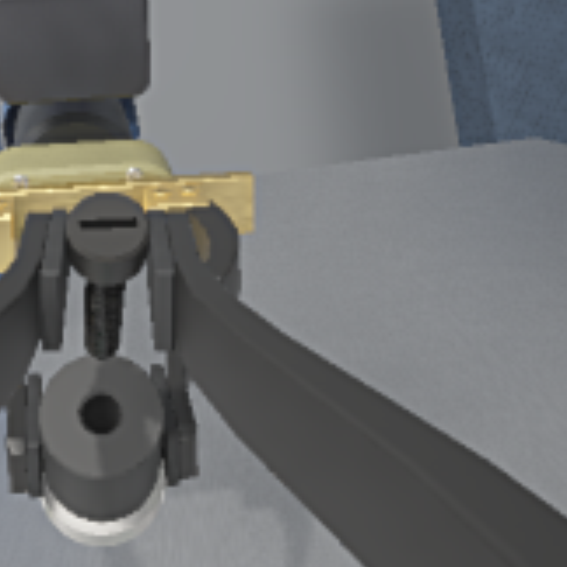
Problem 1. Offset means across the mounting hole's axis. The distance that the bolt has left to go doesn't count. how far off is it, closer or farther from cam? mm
farther, 3.1 mm
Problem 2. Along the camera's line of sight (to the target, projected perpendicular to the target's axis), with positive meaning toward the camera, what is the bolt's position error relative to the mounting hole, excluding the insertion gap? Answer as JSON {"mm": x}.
{"mm": -3.1}
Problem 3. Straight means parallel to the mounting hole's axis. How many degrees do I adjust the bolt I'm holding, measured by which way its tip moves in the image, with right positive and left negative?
2°
